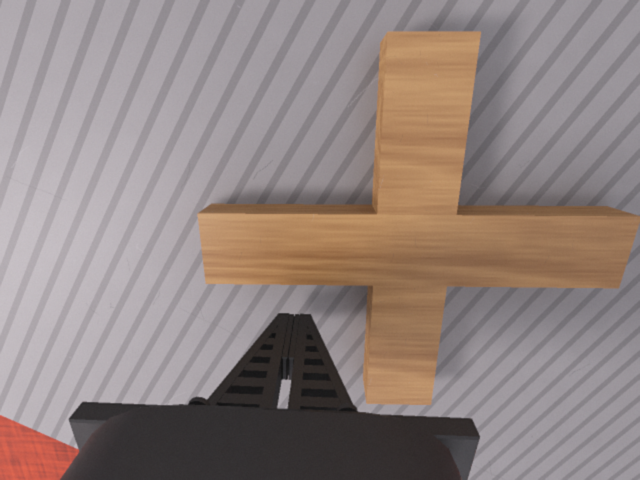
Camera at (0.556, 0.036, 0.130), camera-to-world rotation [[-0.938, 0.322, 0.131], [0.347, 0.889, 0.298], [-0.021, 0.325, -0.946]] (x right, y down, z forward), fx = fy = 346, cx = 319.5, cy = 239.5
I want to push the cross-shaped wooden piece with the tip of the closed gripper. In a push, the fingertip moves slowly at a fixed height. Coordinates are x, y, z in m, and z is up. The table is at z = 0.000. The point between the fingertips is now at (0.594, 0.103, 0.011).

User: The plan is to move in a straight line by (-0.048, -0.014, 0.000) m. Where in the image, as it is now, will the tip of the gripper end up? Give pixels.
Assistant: (403, 254)

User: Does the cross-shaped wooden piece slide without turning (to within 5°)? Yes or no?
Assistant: Yes

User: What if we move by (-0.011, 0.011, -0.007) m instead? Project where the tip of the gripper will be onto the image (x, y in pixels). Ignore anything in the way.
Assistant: (330, 327)

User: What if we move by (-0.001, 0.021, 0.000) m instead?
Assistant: (315, 363)

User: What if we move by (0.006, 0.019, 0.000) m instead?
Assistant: (298, 365)

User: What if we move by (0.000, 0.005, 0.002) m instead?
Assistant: (299, 337)
